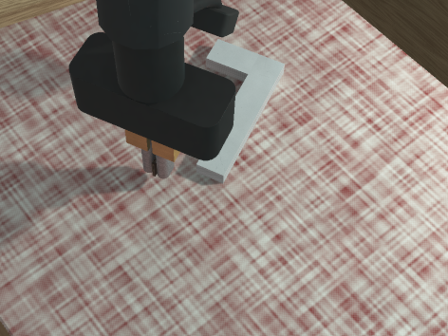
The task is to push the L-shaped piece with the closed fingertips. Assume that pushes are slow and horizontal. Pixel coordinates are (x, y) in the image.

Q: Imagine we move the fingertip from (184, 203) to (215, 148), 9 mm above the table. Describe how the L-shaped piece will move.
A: It slides along with almost no turn.
